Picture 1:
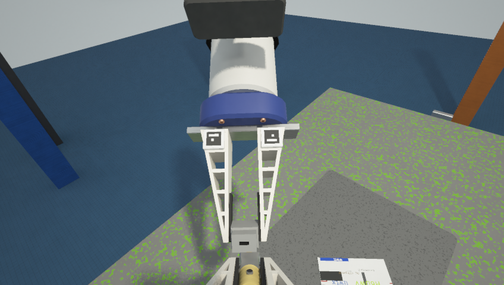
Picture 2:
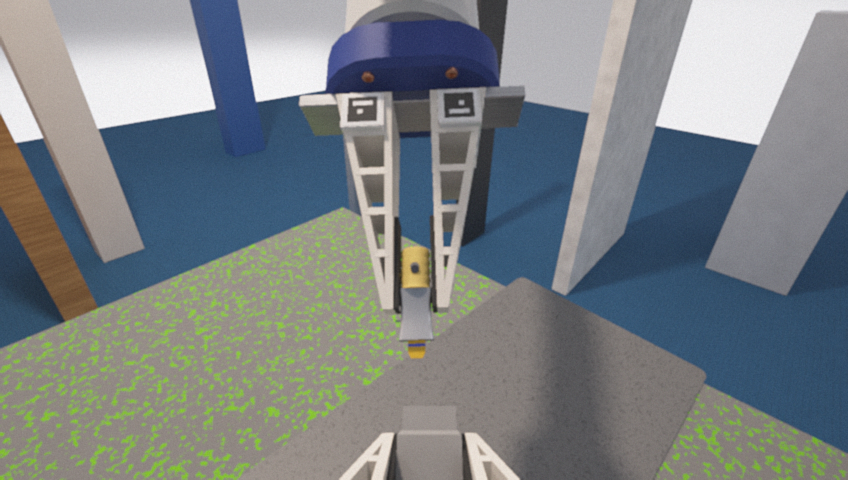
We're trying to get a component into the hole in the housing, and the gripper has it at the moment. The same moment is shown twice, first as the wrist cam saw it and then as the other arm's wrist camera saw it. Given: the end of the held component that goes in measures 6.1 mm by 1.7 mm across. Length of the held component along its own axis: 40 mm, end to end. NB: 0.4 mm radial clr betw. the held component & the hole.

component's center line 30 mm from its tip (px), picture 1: (249,280)
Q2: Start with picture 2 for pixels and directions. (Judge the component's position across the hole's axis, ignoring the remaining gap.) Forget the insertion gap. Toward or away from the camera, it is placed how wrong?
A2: Too much toward the camera
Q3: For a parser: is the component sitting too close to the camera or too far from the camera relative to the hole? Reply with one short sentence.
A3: It is too close to the camera.
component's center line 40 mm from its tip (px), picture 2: (415,251)
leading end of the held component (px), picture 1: (249,252)
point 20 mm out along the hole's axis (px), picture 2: (429,346)
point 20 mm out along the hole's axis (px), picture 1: (242,258)
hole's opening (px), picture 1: (244,243)
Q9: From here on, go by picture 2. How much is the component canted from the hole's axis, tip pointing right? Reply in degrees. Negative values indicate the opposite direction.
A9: +1
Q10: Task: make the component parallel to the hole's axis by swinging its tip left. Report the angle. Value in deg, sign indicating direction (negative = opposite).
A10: +1
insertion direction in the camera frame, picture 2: [0.00, 0.92, -0.40]
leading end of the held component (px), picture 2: (416,358)
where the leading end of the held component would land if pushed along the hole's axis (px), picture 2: (416,406)
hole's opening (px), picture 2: (429,406)
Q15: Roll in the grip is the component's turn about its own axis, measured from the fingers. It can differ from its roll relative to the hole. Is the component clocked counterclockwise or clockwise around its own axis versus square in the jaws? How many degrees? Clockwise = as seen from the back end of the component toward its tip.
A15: 0°
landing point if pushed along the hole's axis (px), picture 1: (250,241)
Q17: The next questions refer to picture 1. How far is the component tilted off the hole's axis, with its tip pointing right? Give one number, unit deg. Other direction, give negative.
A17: -1
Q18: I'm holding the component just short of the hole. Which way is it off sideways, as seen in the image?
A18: Right.
